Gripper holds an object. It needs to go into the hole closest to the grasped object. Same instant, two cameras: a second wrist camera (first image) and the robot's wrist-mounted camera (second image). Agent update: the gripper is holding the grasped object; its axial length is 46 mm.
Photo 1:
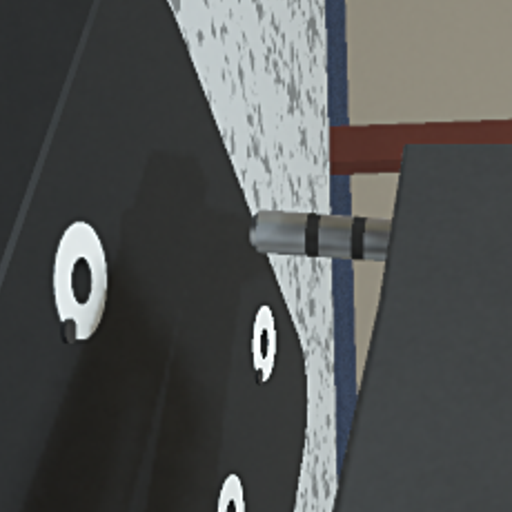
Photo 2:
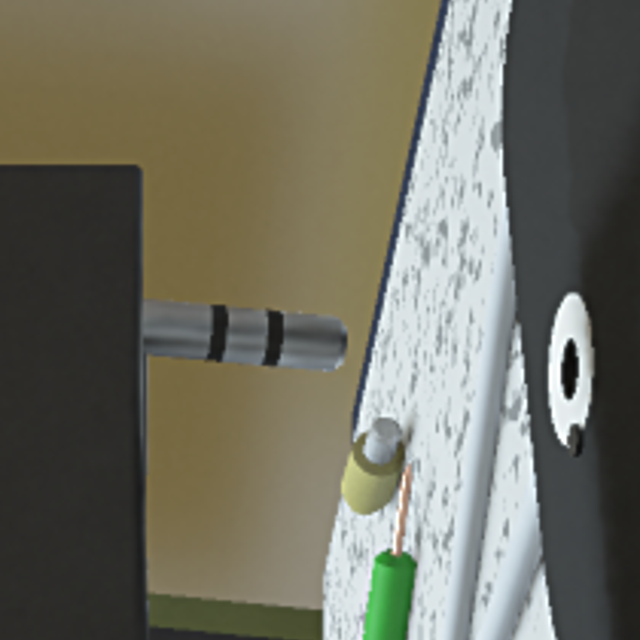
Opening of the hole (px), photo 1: (81, 280)
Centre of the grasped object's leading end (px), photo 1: (253, 230)
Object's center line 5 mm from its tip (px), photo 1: (318, 235)
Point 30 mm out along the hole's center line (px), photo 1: (463, 287)
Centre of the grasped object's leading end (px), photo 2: (342, 344)
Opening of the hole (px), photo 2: (570, 369)
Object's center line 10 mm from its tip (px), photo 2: (186, 330)
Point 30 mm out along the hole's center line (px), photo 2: (79, 358)
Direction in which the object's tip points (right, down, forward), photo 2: [0.98, 0.08, 0.17]
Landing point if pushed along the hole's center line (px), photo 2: (552, 349)
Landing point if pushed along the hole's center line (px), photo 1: (76, 227)
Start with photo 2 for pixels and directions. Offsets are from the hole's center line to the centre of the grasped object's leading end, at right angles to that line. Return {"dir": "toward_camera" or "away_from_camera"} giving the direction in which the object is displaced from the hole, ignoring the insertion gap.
{"dir": "away_from_camera"}
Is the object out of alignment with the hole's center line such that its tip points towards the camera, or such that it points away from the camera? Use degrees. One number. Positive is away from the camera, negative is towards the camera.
5
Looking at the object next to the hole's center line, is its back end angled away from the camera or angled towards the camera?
Towards
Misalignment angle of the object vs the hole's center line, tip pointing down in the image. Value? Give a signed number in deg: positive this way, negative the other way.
4
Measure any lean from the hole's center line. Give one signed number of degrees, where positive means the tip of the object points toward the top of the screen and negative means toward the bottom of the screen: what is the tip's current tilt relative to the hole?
-4
